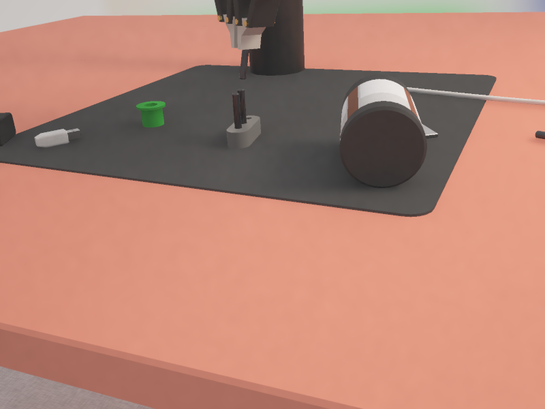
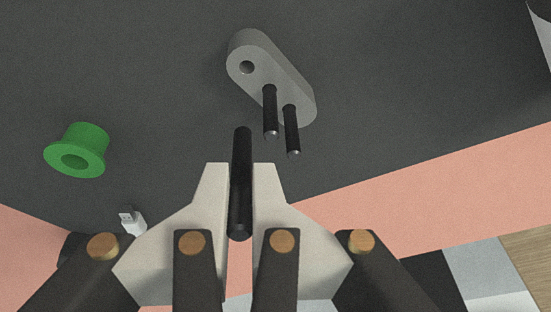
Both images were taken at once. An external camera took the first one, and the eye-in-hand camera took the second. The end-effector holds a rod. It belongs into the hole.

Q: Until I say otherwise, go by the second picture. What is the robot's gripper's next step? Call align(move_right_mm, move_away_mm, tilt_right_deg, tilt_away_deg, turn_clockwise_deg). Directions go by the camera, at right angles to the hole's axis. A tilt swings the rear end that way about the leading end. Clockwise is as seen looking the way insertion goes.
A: align(0.3, -2.6, -1, 11, 0)
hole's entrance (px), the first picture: [248, 118]
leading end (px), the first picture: [242, 79]
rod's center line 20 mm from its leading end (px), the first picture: [245, 55]
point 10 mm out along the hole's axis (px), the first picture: [247, 107]
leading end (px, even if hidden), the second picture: [242, 132]
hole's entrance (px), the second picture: [246, 67]
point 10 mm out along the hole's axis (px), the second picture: [246, 82]
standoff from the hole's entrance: 35.1 mm
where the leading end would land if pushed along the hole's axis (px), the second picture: [245, 73]
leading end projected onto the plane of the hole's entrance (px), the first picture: [245, 118]
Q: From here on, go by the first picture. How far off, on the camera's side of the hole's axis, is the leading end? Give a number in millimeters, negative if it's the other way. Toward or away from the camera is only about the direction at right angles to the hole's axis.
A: 0.9
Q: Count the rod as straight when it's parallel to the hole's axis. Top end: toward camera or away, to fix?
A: toward
